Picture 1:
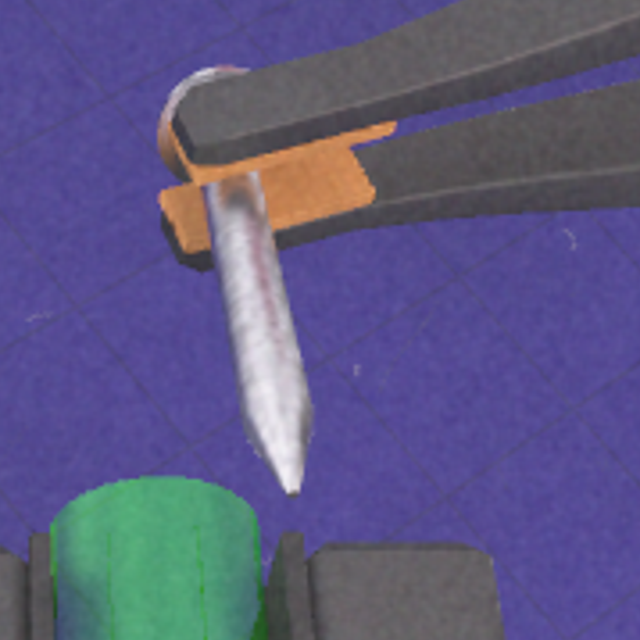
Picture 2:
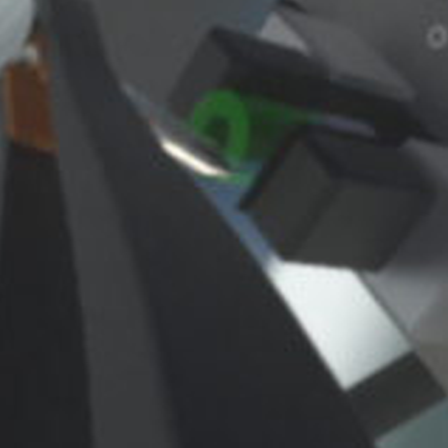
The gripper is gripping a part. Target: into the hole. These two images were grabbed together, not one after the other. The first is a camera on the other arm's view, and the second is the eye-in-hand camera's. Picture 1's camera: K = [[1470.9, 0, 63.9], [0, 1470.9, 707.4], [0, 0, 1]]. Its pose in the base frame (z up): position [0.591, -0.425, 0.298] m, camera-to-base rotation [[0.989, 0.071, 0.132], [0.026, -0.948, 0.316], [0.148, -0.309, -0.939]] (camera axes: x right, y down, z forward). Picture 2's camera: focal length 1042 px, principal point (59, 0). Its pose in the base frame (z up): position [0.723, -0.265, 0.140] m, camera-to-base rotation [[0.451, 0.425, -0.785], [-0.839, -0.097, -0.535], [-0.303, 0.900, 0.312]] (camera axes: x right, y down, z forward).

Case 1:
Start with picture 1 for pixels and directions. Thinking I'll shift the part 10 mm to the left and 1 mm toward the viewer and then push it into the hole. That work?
Not yet. Swing the part's back end 3° to the right and 16° toward the viewer, pivoting on its tip. Then make that move, and push it straight in.
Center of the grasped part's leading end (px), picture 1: (293, 494)
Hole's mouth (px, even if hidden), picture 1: (153, 535)
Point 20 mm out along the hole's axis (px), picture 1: (140, 310)
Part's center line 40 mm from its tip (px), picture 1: (233, 199)
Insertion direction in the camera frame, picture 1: [0.02, 0.91, -0.42]
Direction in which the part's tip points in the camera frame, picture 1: [0.03, 0.75, -0.66]
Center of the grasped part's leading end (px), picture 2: (232, 173)
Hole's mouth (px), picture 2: (216, 134)
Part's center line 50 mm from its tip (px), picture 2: (13, 38)
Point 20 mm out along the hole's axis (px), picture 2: (121, 115)
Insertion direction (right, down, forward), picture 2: [0.81, 0.22, 0.54]
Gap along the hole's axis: 3 mm
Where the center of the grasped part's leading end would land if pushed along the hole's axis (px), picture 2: (247, 176)
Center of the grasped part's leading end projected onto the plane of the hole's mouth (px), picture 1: (297, 533)
